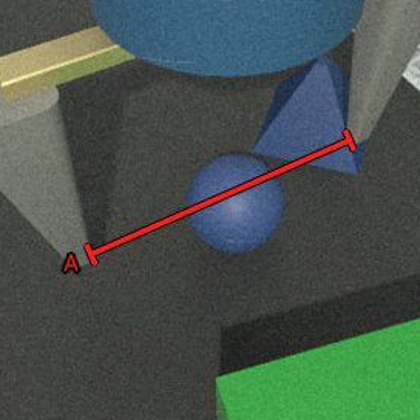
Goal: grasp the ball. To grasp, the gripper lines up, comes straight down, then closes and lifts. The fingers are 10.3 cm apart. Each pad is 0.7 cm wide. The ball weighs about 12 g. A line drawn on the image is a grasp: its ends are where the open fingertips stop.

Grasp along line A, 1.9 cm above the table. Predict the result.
It's held firmly, and lifts cleanly.
